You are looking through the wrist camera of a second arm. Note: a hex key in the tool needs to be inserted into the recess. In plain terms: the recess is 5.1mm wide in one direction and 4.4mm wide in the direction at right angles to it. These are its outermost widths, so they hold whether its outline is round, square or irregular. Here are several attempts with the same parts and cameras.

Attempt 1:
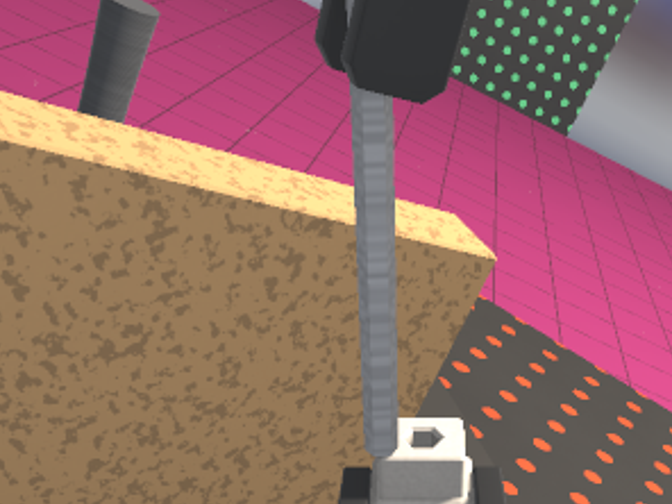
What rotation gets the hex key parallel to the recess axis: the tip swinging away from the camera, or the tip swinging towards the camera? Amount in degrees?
away, 1°

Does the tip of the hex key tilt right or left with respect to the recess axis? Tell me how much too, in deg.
0°

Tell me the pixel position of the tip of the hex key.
(381, 450)

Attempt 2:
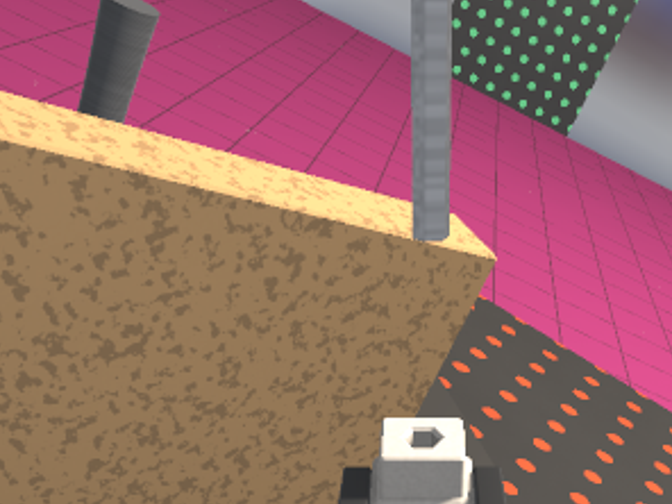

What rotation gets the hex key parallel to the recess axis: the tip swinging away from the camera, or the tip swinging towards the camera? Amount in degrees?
away, 10°

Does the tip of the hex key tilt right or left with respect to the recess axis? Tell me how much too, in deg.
0°

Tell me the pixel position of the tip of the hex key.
(430, 238)

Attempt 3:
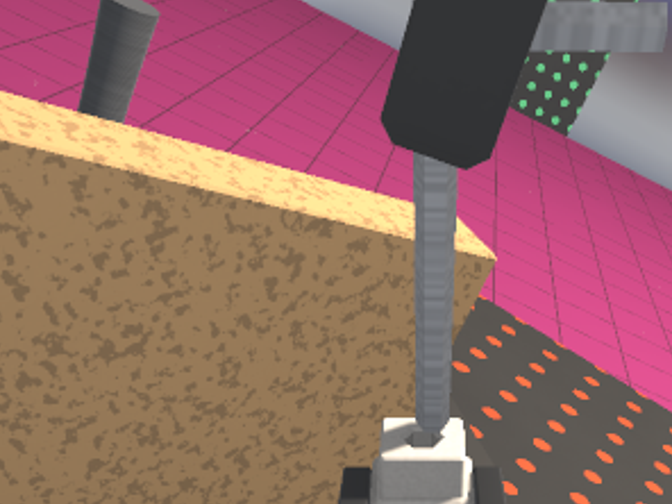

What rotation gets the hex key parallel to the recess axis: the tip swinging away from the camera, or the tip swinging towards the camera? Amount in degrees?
towards, 20°

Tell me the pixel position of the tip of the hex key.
(432, 422)

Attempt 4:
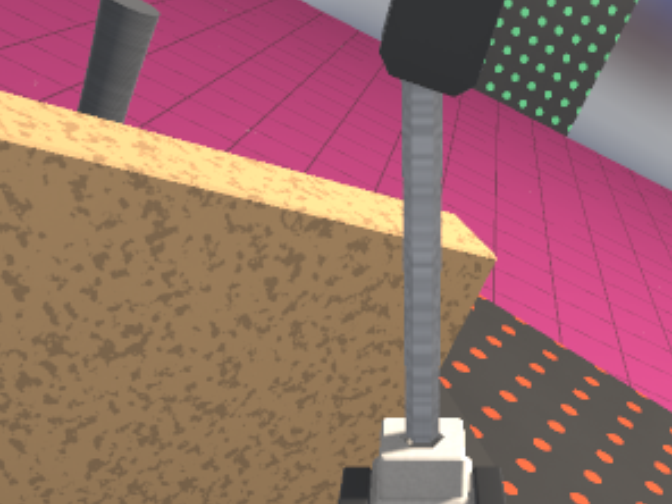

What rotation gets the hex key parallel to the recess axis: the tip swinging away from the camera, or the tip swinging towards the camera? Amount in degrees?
0°

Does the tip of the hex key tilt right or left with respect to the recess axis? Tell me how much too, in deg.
0°

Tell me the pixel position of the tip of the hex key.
(422, 436)

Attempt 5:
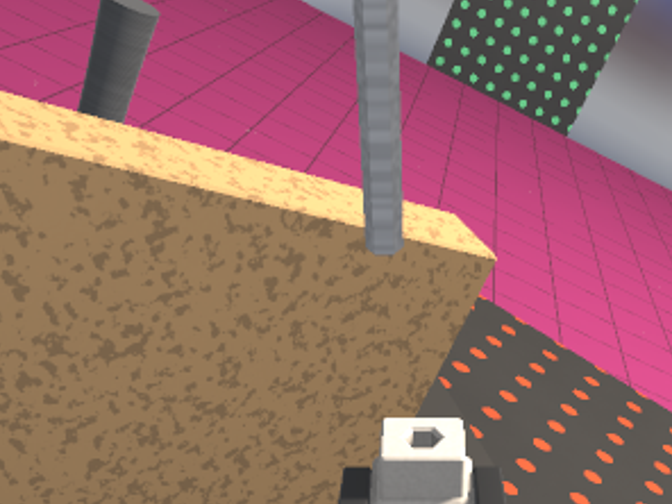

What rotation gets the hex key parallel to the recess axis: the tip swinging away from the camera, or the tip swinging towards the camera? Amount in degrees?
towards, 5°

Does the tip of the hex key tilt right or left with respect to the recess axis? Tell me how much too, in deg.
right, 1°

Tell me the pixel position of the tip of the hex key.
(384, 248)

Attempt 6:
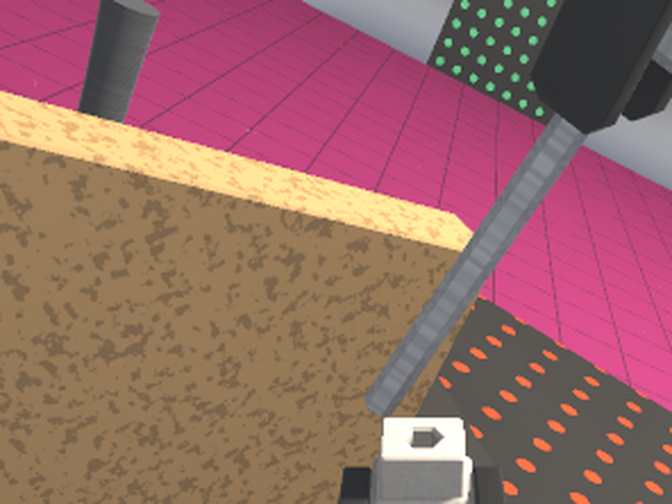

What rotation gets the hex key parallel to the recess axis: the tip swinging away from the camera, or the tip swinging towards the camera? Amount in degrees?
towards, 1°

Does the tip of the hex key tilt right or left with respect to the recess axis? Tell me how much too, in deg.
left, 32°

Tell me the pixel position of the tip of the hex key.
(376, 407)

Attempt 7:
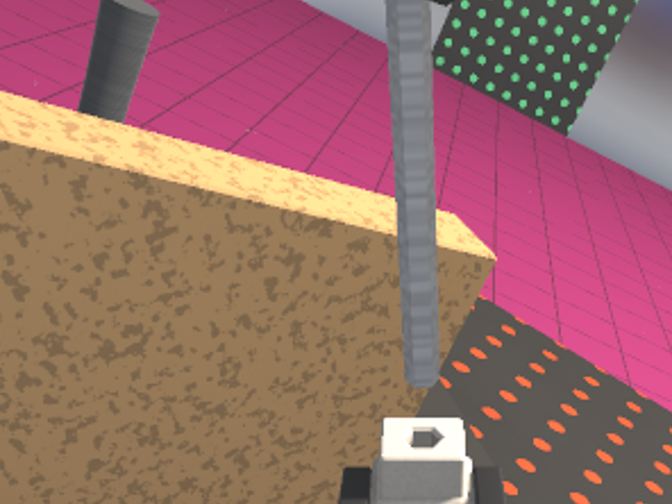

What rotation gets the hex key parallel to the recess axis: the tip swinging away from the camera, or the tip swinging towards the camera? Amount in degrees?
towards, 3°

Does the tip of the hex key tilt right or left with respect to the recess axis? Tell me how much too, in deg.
right, 2°

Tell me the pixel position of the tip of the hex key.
(422, 380)

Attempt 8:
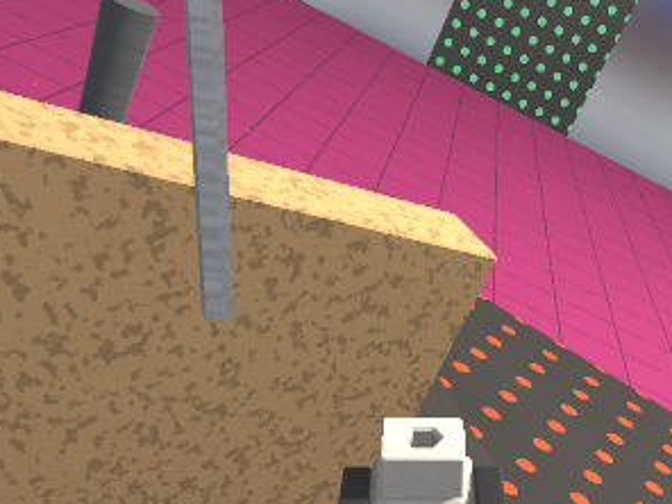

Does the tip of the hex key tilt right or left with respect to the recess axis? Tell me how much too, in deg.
left, 5°

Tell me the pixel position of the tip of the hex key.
(217, 315)
